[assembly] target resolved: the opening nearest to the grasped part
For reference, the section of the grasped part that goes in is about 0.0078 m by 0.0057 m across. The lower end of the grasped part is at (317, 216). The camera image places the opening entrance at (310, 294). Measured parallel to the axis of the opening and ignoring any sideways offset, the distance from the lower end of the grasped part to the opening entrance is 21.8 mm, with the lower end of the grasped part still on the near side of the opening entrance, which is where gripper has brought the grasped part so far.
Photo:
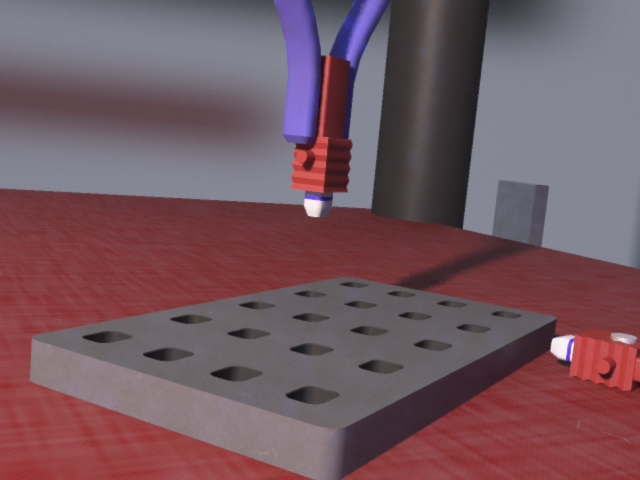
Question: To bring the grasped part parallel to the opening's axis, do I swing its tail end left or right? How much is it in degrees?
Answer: 0°
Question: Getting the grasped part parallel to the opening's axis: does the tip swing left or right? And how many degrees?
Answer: 0°
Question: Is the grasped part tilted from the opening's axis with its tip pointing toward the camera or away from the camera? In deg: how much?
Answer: 0°
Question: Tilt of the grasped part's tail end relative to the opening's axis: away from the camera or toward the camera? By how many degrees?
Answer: 0°
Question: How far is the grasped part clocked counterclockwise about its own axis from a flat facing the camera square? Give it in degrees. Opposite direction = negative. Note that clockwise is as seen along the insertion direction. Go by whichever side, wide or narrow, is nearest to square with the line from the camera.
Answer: -31
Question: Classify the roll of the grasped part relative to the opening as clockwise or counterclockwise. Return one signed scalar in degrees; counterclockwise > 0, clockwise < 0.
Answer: 0
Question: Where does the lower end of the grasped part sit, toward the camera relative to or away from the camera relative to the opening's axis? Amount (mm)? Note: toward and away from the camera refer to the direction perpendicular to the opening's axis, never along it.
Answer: 0.2 mm away
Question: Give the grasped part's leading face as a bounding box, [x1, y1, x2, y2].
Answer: [306, 215, 327, 217]
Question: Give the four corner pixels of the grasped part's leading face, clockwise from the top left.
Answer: (306, 215), (316, 215), (327, 216), (318, 217)
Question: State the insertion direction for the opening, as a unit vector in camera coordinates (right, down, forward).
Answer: [-0.10, 0.99, 0.12]
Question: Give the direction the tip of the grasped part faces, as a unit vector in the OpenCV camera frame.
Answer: [-0.09, 0.99, 0.12]
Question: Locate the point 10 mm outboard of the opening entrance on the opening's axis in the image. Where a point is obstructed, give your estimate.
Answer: (313, 258)
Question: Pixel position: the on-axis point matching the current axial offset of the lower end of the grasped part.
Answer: (318, 216)
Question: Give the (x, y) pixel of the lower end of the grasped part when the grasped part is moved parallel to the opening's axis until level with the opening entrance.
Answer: (309, 293)
